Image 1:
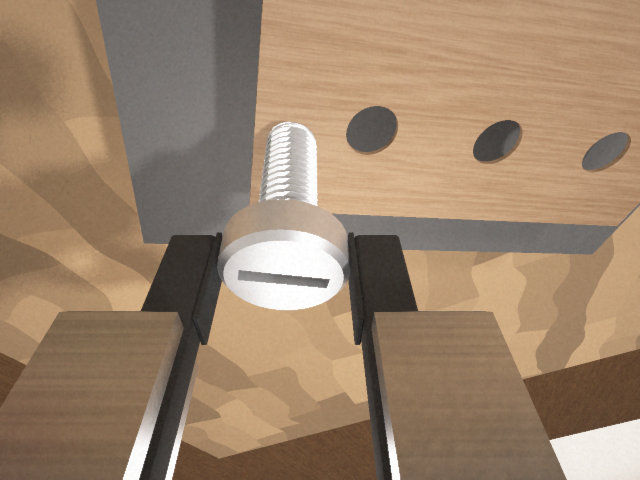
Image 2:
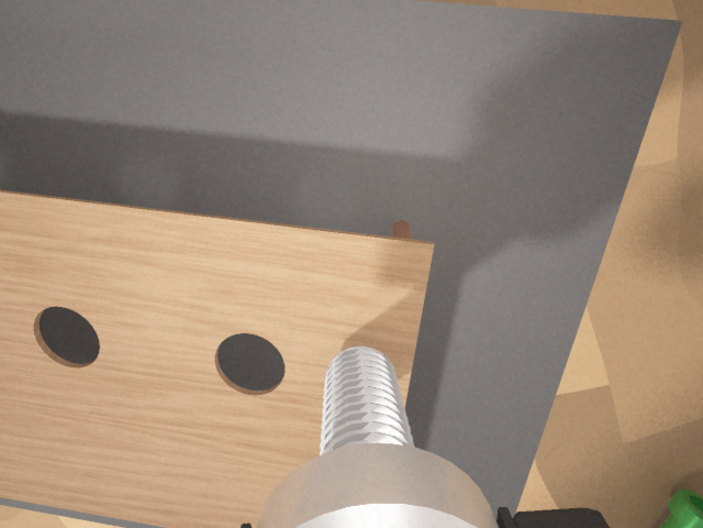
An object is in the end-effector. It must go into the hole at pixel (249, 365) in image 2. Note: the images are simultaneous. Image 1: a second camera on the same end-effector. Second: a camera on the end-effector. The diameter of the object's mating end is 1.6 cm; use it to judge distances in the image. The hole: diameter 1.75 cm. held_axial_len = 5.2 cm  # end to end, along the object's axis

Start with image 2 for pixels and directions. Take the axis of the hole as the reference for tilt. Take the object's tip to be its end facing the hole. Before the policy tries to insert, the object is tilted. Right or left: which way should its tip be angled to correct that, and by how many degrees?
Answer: Right, 5 degrees
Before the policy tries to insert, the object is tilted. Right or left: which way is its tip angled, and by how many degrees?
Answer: Left, 5 degrees
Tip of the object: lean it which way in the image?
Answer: Right
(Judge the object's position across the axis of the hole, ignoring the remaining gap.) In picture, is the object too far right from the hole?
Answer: Yes
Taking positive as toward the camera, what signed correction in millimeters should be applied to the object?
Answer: -10.2 mm
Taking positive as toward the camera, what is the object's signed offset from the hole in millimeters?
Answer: +10.2 mm
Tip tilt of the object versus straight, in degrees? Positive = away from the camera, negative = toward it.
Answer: +8°
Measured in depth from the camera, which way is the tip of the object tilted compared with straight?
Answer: Away from the camera
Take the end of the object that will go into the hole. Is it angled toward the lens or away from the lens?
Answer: Away from the lens
